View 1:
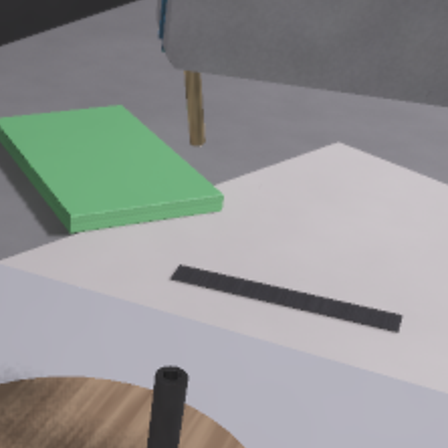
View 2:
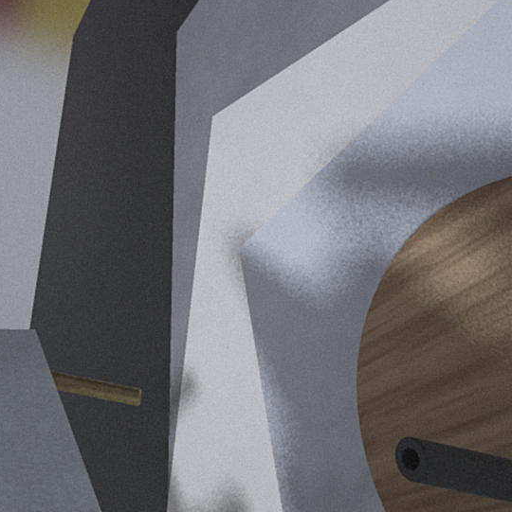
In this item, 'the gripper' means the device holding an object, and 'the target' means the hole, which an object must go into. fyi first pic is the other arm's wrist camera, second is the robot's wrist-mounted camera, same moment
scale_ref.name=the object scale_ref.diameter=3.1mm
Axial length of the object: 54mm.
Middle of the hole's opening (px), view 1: (172, 374)
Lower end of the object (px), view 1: (197, 143)
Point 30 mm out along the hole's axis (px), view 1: (186, 266)
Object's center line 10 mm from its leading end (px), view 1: (194, 97)
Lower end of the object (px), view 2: (140, 397)
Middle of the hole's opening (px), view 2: (409, 458)
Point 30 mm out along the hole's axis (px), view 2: (275, 429)
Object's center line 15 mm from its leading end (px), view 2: (61, 382)
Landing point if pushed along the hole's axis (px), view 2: (406, 455)
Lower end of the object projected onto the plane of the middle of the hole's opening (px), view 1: (168, 374)

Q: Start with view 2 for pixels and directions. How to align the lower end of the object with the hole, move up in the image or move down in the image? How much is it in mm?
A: Down, 0.5 mm

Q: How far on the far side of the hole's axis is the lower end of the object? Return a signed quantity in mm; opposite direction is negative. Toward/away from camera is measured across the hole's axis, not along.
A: 0.7

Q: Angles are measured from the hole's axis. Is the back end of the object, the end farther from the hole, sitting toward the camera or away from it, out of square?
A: Away from it

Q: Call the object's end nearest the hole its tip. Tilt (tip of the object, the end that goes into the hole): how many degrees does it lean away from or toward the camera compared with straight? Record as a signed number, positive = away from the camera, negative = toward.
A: -17°
